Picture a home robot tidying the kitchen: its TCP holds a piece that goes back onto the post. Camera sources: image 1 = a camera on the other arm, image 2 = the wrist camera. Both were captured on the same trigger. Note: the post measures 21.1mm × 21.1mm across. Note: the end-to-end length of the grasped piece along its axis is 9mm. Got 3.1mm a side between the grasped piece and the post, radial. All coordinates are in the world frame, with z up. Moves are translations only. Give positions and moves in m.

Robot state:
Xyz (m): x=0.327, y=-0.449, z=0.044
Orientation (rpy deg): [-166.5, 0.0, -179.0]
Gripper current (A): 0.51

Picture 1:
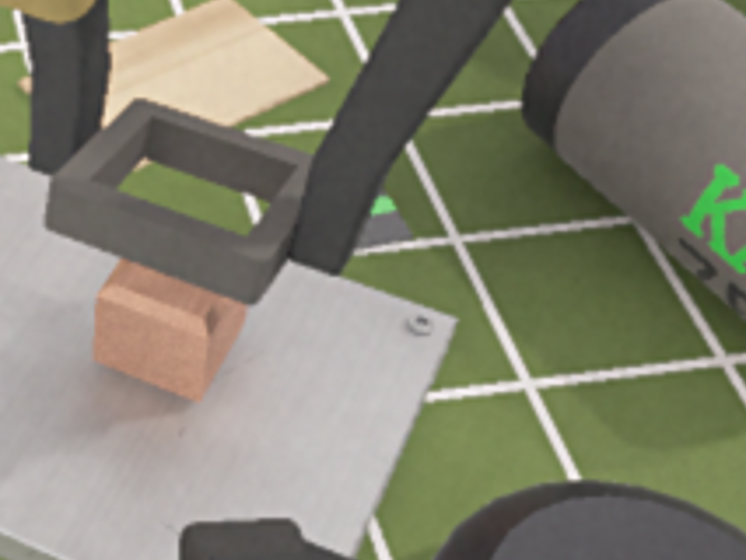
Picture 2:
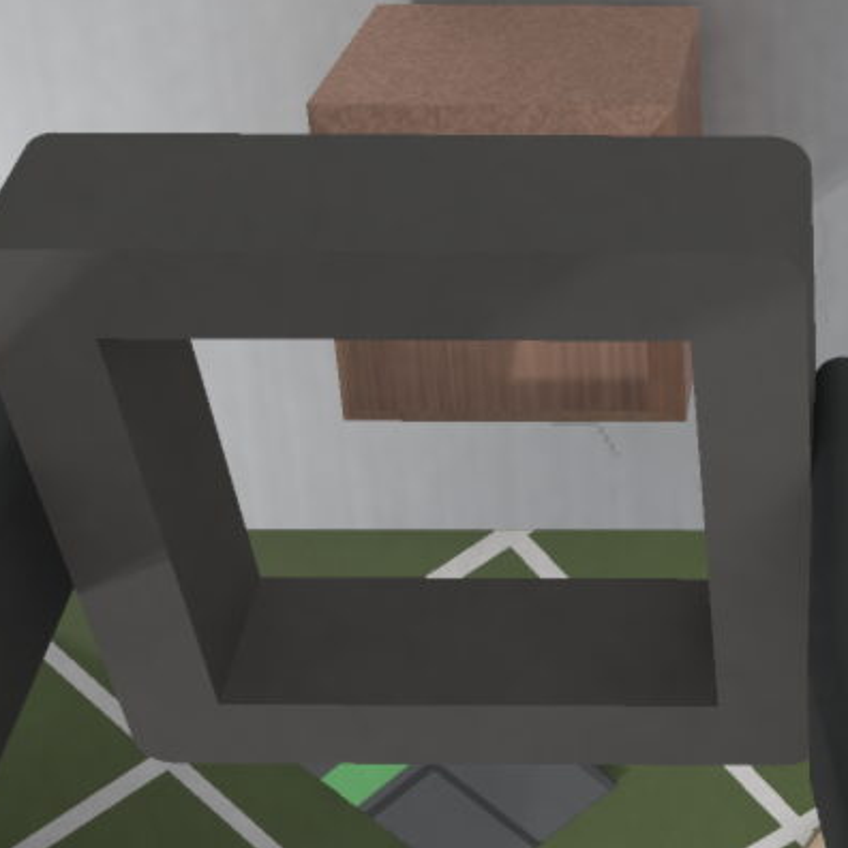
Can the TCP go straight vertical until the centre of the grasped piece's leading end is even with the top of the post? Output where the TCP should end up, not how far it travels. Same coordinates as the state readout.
x=0.327, y=-0.449, z=0.033
